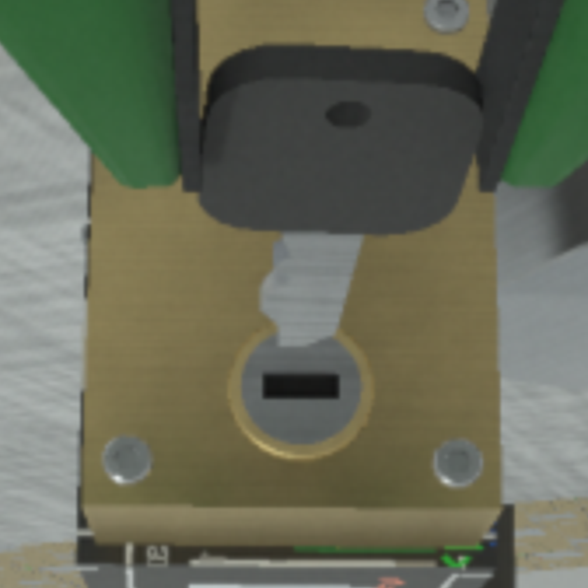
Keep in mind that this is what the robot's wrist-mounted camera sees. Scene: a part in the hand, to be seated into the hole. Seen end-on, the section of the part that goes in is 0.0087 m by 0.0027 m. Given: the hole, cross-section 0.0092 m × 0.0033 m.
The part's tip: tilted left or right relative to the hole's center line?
Left
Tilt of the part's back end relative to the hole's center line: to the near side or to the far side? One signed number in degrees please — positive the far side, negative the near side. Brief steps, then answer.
If it were straight, the part would be seen about 17° from end-on
It's seen about 30° from end-on
Its back end leans 30 - 17 = 13° to the far side, so its tip points to the near side
Final answer: 13
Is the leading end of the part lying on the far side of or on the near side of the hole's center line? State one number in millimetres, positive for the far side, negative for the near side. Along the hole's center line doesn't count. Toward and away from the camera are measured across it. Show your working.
Tip at [290, 334], hole at [301, 386]
Gap along the axis ≈ 28.9 mm
Pushed straight in, it lands at [283, 404]
Its miss has a component of 20.7 px to the near side
Scale that way ≈ 8.0 px/mm
Offset = 20.7 / 8.0 = 2.6 mm
Final answer: -2.6
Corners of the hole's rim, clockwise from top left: [263, 372], [339, 373], [339, 399], [262, 398]
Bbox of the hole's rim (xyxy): [262, 372, 339, 399]
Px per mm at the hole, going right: 8.3
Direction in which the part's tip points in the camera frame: [-0.10, 0.42, 0.90]
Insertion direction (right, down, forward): [-0.01, 0.22, 0.97]
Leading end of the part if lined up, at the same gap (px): [310, 313]
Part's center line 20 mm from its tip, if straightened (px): [296, 273]
